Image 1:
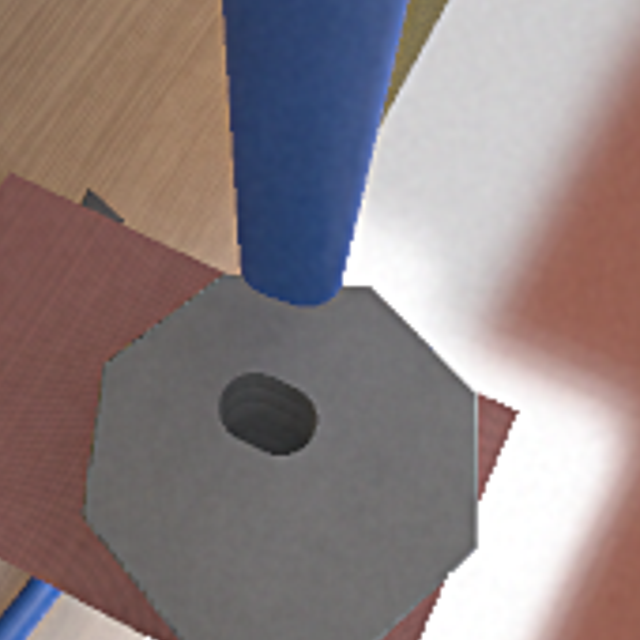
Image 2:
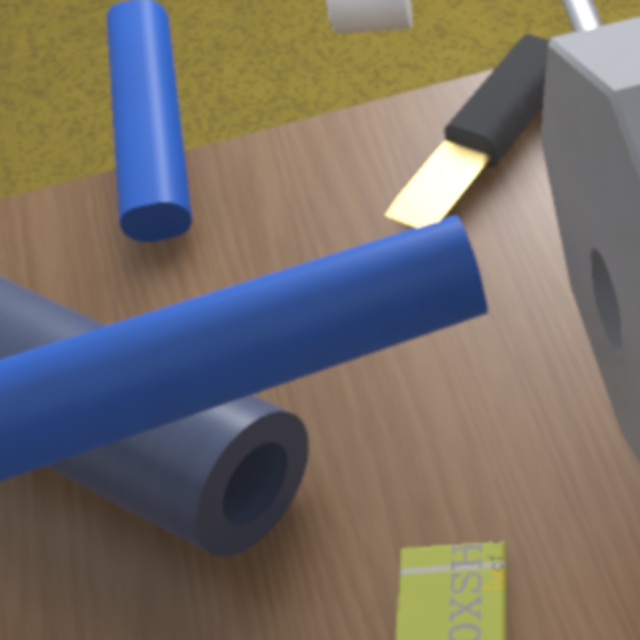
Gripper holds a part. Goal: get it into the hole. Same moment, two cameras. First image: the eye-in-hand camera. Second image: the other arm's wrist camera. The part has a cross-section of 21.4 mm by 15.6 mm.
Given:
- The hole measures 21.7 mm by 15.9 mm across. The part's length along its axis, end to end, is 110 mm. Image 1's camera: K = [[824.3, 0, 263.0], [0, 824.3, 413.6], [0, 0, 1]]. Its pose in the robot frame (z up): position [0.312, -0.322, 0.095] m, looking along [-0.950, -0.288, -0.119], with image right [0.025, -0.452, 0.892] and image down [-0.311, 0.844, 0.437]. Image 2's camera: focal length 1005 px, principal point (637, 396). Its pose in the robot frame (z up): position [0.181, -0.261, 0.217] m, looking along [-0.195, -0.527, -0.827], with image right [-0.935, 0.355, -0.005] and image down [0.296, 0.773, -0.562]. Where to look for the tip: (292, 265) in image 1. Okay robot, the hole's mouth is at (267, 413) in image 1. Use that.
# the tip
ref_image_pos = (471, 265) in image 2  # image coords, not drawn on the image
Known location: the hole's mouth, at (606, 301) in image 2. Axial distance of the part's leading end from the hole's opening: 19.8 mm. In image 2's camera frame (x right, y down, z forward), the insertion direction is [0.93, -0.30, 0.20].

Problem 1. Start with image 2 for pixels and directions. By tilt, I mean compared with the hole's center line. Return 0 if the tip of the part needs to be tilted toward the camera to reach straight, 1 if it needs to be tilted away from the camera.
0

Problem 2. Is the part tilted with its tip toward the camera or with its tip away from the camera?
It's tilted 2.7° with its tip away from the camera.

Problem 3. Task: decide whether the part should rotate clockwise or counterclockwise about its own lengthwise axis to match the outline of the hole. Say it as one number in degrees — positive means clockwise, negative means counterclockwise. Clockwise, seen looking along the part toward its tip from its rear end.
6.4

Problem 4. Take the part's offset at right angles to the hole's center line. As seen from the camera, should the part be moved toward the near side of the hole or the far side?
near

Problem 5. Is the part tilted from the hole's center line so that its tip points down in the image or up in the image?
up

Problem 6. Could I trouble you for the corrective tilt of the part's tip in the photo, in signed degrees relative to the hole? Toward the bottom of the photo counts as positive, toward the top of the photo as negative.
+2.7°

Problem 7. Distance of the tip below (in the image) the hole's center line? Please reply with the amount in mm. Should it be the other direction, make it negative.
-13

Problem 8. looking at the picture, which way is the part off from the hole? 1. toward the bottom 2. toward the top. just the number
2
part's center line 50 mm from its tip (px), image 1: (304, 114)
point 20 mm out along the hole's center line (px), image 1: (271, 380)
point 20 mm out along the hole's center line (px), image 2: (500, 332)
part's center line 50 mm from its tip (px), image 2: (214, 350)
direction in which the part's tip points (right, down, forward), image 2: [0.91, -0.34, 0.23]
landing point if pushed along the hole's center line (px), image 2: (567, 238)
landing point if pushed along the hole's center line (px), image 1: (286, 308)
